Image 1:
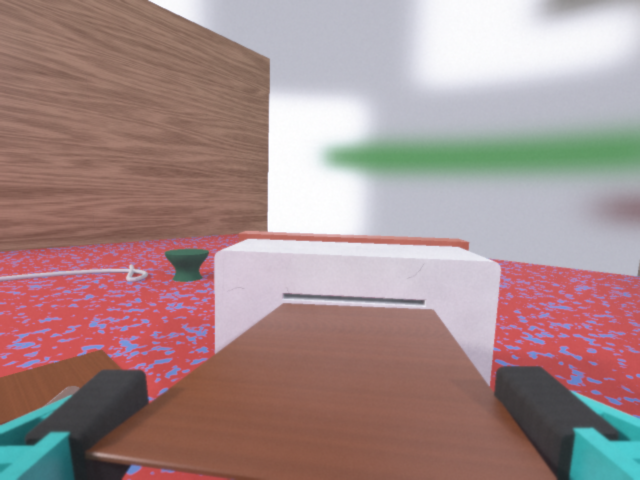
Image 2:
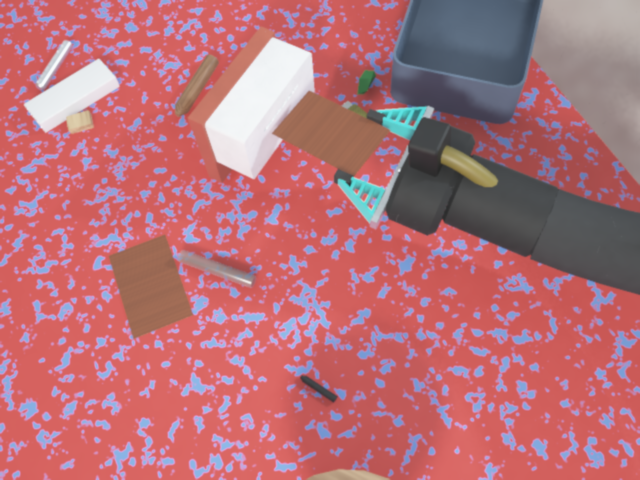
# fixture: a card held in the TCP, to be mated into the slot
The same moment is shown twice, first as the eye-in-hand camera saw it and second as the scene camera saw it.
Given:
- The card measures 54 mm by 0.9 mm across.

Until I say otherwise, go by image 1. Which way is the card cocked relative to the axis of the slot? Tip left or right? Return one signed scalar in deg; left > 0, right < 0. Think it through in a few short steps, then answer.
Tip at (355, 307)
50 mm back along its center line: (340, 359)
If it were straight, that would be at (365, 382)
The difference has a component of 22.5 px left
At about 4.71 px/mm, that's 22.5 / 4.71 = 4.8 mm
Its back end leans asin(4.8 / 50) = 6° that way, so its tip points right
Final answer: -6
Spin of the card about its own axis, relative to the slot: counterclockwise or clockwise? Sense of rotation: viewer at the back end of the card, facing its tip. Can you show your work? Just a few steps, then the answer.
Across its tip, its midline runs from (287, 304) to (429, 310)
Matched to the slot, that would run from (287, 301) to (429, 313)
So it's rolled about 2° counterclockwise
Final answer: Counterclockwise
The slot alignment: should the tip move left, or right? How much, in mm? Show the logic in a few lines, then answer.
Tip at (355, 307), slot at (353, 299)
Gap along the axis ≈ 9.4 mm
Pushed straight in, it lands at (354, 299)
Its miss has a component of 1.5 px right
Scale that way ≈ 2.57 px/mm
Offset = 1.5 / 2.57 = 0.6 mm
Final answer: Left, 0.6 mm
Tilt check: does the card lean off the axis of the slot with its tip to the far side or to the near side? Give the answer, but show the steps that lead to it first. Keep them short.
If it were straight, the card would be seen about 18° from end-on
It's seen about 13° from end-on
Its back end leans 18 - 13 = 5° to the near side, so its tip points to the far side
Final answer: Far side
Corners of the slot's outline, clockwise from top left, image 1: (283, 293), (424, 300), (424, 305), (283, 298)
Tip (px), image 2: (290, 111)
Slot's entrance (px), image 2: (281, 108)
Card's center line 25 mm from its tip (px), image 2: (313, 123)
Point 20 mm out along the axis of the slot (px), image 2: (300, 116)
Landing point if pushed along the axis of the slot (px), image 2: (281, 107)
